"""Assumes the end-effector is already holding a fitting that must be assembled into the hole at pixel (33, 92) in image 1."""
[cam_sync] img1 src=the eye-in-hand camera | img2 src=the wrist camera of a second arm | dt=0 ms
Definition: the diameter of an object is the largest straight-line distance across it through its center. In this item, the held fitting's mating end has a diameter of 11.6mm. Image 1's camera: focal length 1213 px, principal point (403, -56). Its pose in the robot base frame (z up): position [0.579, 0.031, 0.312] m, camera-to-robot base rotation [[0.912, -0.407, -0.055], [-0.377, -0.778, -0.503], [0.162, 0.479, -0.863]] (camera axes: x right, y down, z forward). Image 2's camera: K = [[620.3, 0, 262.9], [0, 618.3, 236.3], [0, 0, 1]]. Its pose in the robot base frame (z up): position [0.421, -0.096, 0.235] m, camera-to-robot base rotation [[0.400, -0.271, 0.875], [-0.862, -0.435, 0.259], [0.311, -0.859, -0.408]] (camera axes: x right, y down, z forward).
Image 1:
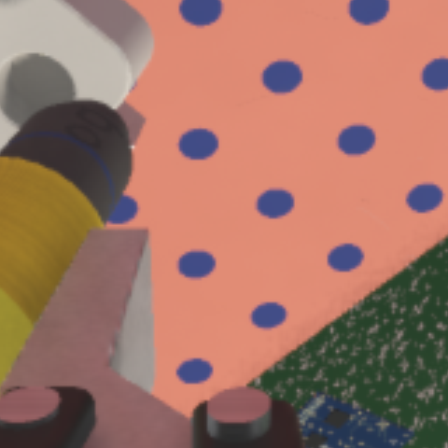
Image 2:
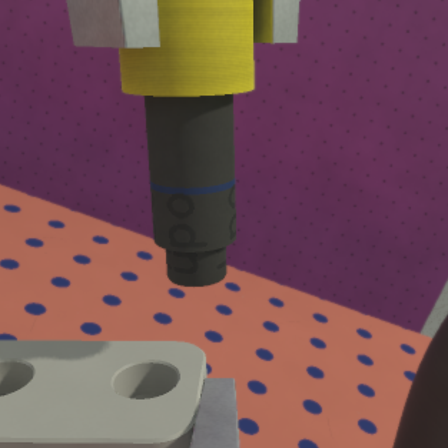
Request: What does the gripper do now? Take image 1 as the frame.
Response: Tilt the fitting's back end 2 degrees toward the bottom of the picture, pivoting on its leading end. Shift the fitting 13.2 mm to the left. Then slide it straight in.
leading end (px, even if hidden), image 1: (88, 138)
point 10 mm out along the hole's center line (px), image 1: (11, 117)
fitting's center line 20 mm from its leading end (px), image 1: (46, 197)
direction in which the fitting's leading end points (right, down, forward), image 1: [0.00, -0.20, 0.98]
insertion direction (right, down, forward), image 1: [0.02, -0.24, 0.97]
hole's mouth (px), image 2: (145, 378)
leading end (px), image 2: (197, 275)
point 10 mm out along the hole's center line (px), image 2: (142, 333)
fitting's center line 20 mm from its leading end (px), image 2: (192, 176)
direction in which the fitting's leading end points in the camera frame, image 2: [0.01, 0.95, 0.32]
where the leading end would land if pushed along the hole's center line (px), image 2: (200, 353)
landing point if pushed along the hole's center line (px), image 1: (120, 91)
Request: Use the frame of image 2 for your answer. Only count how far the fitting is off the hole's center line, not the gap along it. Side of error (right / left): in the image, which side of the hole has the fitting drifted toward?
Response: Right
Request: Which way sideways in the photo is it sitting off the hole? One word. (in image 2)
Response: right
